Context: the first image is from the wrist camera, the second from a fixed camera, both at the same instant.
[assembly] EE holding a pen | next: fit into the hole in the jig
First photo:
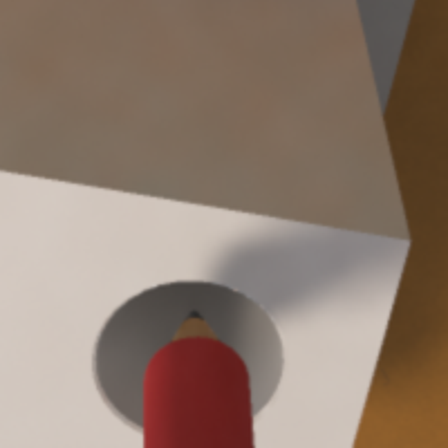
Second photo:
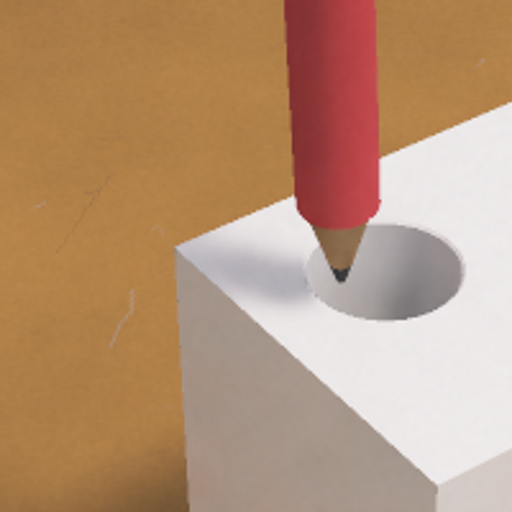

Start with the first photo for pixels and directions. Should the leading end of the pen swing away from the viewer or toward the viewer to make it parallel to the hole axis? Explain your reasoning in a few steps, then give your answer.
If it were straight, the pen would be seen about 34° from end-on
It's seen about 31° from end-on
Its tail end leans 34 - 31 = 3° toward the viewer, so its leading end points away from the viewer
=> toward
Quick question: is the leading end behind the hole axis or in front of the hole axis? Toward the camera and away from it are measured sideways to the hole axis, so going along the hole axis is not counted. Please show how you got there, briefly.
The first photo: leading end at (194, 314), hole at (189, 363)
The second photo: leading end at (341, 280), hole at (384, 268)
Let g be the gap along the axis, d the offset away from the first photo's camera, and s the offset to the right in the first photo
s ≈ 0.6 mm
In the first photo it looks -4.0 mm out along the axis: 0.58 g + 0.81 d = -4.0
In the second photo it looks -4.5 mm across the axis (right is positive): 0.62 d - 0.78 s = -4.5
Solving: g = 2.2 mm, d = -6.5 mm
=> in front
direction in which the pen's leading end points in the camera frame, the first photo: [0.04, -0.32, 0.95]
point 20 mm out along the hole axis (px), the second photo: (386, 111)
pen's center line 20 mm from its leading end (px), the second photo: (335, 128)
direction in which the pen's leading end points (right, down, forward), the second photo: [0.00, 0.66, 0.75]
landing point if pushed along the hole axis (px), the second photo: (341, 295)
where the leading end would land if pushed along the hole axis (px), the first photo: (193, 301)
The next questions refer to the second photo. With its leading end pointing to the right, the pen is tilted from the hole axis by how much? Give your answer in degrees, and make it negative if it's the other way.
2
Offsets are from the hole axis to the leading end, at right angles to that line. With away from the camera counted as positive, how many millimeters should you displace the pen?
4.6 mm
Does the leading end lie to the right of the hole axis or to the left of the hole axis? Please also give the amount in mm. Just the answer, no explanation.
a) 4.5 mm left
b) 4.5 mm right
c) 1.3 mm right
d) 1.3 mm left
a
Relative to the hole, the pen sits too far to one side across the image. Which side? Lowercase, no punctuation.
left
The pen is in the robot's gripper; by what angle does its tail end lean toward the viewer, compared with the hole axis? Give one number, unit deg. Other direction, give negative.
3
